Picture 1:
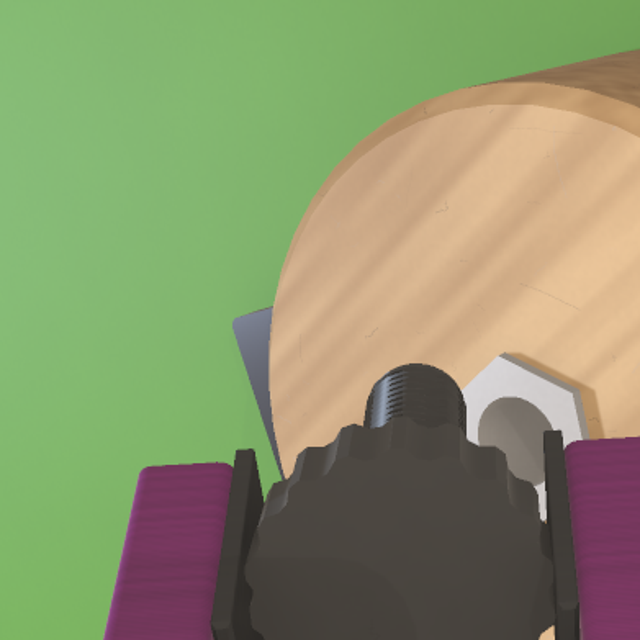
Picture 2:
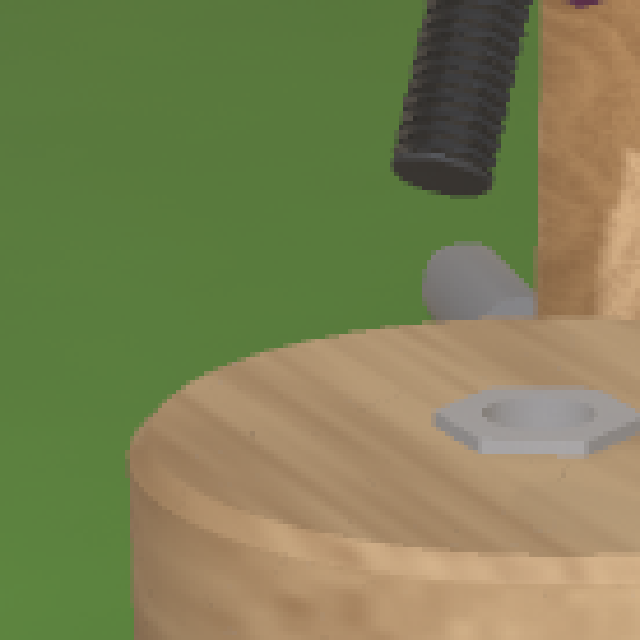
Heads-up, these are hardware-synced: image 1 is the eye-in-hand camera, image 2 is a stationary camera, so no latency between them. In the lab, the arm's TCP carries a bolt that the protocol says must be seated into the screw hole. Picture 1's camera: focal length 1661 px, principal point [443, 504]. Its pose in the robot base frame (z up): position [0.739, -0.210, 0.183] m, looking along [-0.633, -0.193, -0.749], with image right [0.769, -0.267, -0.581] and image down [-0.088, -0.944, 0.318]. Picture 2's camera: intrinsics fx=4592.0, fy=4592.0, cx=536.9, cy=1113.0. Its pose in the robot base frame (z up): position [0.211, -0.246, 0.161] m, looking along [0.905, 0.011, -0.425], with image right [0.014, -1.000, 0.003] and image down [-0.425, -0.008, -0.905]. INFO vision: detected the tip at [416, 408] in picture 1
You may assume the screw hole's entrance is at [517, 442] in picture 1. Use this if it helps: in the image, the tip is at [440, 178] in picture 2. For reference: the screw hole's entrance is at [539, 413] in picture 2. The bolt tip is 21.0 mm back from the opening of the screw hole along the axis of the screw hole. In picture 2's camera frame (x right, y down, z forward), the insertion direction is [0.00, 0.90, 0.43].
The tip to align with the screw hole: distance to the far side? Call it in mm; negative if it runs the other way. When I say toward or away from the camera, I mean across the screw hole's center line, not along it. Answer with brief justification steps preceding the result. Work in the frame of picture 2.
Picture 2: tip at [440, 178], screw hole at [539, 413]
Picture 1: tip at [416, 408], screw hole at [517, 442]
Let g be the gap along the axis, d the offset away from picture 2's camera, and s the offset to the right in picture 2
s ≈ -9.2 mm
In picture 2 it looks 21.6 mm out along the axis: 0.96 g + 0.28 d = 21.6
In picture 1 it looks 7.2 mm out along the axis: 0.62 g - 0.76 d + 0.2 s = 7.2
Solving: g = 21.0 mm, d = 5.2 mm
=> -5.2
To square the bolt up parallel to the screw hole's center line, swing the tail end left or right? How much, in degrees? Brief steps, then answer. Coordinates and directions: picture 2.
Tip at [440, 178]
10 mm back along its center line: [462, 77]
If it were straight, that would be at [439, 70]
The difference has a component of 22.4 px right
At about 10.8 px/mm, that's 22.4 / 10.8 = 2.1 mm
Its tail end leans asin(2.1 / 10) = 12° that way, so its tip points left
=> left, 12°
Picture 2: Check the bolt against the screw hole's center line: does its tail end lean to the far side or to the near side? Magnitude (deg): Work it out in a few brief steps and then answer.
If it were straight, the bolt would be seen about 76° from end-on
It's seen about 108° from end-on
Its tail end leans 108 - 76 = 32° to the far side, so its tip points to the near side
=> far side, 32°
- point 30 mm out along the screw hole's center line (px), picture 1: [349, 531]
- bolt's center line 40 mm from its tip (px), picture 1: [401, 588]
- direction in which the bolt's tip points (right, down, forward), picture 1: [0.02, -0.40, 0.92]
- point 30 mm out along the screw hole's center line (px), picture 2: [540, 93]
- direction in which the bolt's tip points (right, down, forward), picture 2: [-0.20, 0.97, -0.13]
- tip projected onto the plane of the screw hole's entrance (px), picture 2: [441, 397]
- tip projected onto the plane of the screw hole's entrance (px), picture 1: [531, 355]
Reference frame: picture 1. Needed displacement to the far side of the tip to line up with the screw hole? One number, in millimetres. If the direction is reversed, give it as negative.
7.1
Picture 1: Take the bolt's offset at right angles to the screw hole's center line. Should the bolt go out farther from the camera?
Yes
